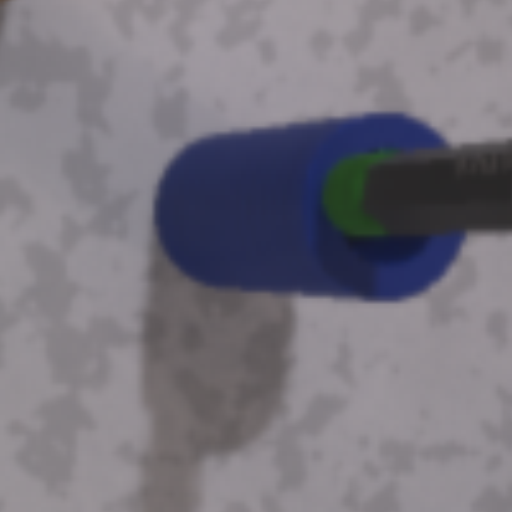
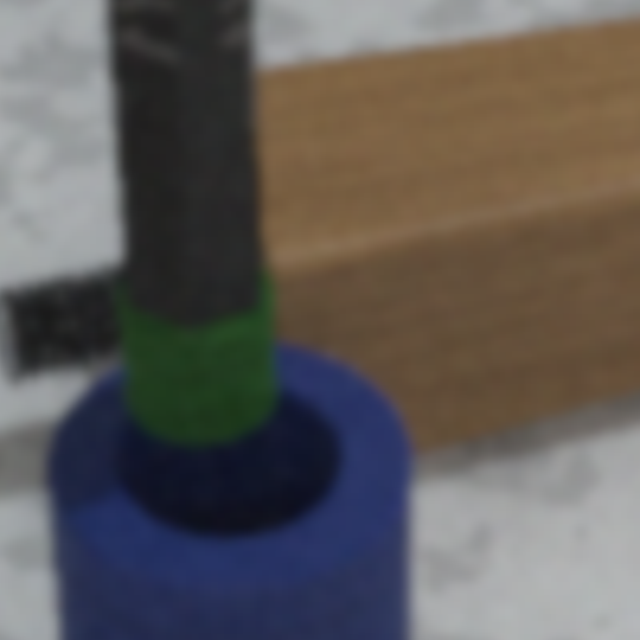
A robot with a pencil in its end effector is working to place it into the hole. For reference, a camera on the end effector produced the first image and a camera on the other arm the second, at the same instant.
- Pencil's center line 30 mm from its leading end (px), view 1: (490, 187)
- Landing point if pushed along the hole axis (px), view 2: (202, 407)
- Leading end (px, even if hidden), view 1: (355, 195)
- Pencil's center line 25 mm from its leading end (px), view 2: (185, 86)
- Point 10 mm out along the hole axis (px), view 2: (224, 338)
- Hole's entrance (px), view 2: (228, 457)
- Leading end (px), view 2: (201, 404)
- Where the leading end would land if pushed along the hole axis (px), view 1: (354, 195)
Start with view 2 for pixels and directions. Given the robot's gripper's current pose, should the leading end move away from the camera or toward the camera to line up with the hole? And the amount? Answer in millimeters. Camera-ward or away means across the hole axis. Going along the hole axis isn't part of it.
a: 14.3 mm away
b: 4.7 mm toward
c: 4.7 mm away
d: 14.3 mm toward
b
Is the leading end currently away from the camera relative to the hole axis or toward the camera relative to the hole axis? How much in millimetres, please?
Away, 4.7 mm
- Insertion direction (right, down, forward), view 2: [0.02, 0.65, 0.76]
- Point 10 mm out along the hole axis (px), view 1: (433, 206)
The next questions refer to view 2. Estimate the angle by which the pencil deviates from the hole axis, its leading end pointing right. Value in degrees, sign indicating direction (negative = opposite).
0
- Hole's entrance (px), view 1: (389, 207)
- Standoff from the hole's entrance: 0.3 mm
